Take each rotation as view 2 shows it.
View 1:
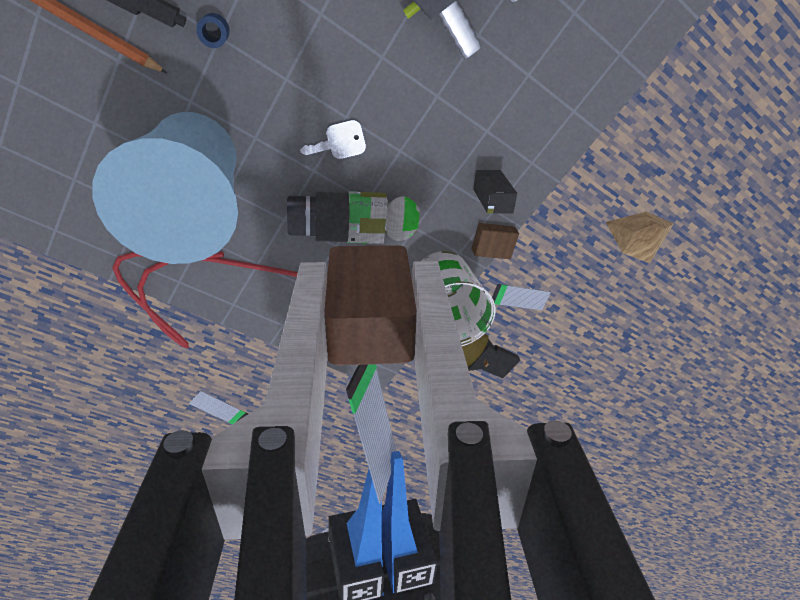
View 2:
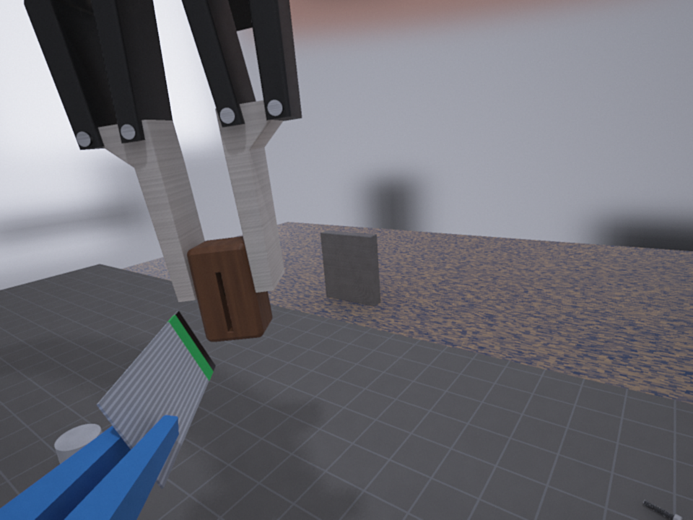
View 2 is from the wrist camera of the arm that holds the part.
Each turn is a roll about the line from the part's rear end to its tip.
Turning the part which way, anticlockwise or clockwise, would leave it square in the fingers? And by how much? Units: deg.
clockwise, 31.8°
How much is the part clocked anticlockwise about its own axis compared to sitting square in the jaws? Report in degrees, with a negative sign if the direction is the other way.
31.8
